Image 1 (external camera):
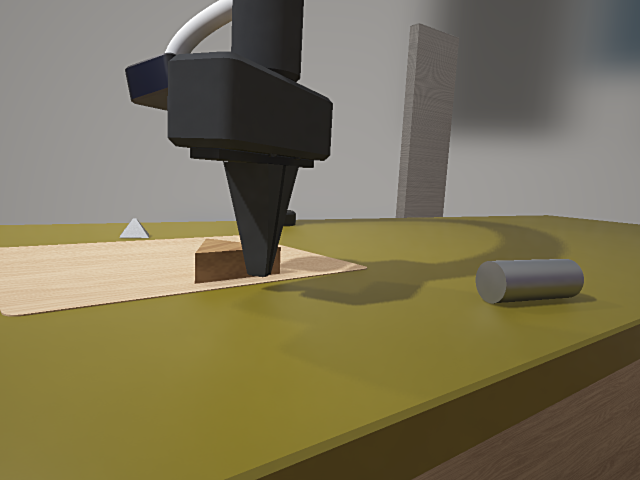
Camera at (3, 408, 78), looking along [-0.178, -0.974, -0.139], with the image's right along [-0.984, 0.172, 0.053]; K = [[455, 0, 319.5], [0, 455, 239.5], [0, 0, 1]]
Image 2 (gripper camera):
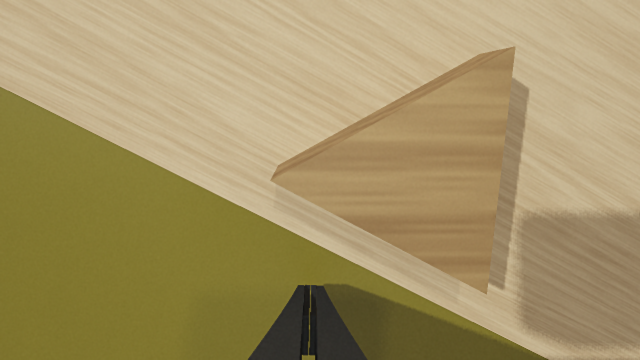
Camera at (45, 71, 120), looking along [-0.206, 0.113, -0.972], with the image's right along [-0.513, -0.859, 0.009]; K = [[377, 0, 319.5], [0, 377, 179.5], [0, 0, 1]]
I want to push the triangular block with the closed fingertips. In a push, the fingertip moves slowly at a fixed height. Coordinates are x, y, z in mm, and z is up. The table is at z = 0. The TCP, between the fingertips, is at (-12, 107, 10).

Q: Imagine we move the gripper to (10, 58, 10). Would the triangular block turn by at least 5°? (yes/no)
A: no

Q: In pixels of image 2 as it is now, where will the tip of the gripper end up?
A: (413, 170)

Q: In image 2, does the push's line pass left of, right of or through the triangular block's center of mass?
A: Through it
